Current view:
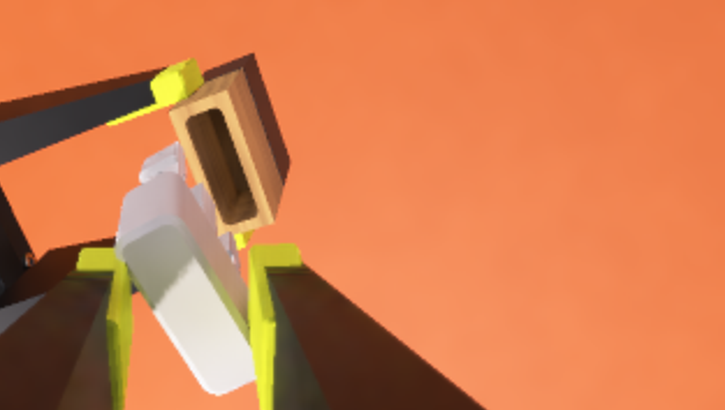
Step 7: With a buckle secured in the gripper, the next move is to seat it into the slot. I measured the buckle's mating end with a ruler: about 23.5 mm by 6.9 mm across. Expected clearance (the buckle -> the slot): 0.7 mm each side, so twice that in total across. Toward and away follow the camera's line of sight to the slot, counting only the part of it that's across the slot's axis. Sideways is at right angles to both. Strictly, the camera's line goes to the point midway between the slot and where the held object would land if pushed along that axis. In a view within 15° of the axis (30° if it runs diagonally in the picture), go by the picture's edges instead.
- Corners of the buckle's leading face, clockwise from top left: [143, 160], [178, 140], [236, 240], [203, 258]
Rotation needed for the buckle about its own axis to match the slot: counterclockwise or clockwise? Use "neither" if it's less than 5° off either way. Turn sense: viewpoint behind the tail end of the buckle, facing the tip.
Clockwise
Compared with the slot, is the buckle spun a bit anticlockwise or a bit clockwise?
anticlockwise
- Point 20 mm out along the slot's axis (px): [206, 199]
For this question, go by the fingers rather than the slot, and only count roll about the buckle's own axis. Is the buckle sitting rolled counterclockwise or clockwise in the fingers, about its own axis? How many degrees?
Counterclockwise, 28.3°
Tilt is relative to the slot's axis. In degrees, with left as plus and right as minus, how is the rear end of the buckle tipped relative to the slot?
-10.6°
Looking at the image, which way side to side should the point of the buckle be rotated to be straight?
Right
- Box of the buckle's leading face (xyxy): [143, 140, 236, 258]
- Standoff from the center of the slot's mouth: 30.5 mm
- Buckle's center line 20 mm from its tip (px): [192, 247]
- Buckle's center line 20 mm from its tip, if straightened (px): [167, 243]
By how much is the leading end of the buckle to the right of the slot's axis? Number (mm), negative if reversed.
-2.2
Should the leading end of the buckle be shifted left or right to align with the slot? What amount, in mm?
Right, 2.2 mm
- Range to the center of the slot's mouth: 17.2 cm
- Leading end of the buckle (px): [191, 201]
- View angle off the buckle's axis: 20.5°
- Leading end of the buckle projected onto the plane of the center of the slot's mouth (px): [218, 154]
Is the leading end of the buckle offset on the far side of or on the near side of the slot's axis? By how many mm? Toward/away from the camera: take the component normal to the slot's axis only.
Near side, 2.3 mm
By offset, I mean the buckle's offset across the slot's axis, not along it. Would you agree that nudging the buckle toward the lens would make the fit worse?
Yes
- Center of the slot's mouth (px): [222, 168]
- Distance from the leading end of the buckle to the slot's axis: 3.2 mm
